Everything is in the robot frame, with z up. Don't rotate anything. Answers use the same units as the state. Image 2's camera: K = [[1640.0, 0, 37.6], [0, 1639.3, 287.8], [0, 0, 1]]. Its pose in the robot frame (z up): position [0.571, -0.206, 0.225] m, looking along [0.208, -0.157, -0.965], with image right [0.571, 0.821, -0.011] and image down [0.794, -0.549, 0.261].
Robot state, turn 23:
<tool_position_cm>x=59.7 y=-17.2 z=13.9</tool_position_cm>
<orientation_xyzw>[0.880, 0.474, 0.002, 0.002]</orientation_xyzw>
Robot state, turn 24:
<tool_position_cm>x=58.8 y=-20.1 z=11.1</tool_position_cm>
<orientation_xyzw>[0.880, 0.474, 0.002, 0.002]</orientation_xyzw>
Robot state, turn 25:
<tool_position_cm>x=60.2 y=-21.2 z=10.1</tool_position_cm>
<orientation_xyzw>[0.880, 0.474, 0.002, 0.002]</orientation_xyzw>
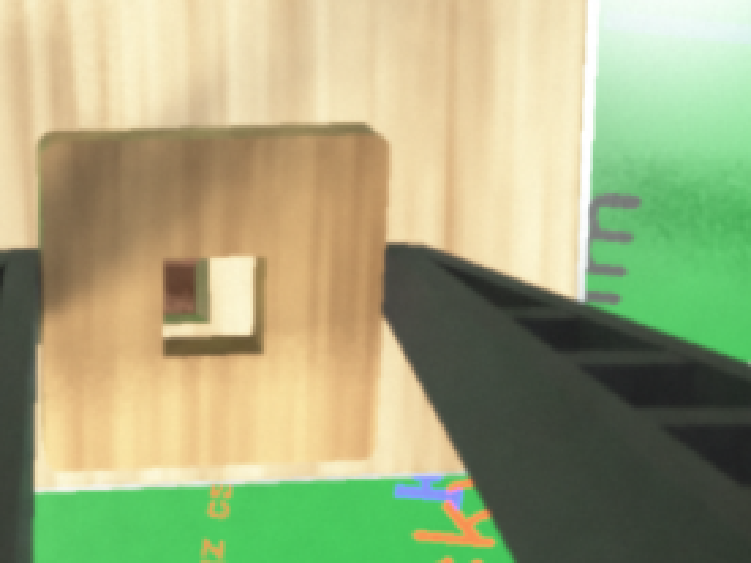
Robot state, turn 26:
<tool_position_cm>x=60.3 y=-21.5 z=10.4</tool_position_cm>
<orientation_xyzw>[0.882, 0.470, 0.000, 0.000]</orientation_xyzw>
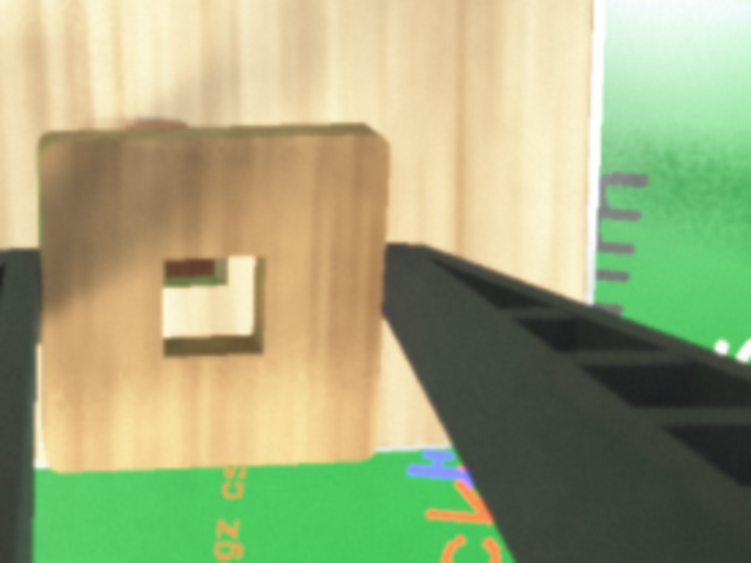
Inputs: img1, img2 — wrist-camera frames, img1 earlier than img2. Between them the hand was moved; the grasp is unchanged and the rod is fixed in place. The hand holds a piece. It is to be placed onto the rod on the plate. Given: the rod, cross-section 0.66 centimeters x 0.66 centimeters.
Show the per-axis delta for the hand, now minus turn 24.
x=1.5 y=-1.4 z=-0.7
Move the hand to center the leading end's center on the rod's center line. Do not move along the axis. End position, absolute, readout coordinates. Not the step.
x=60.2 y=-21.5 z=10.4
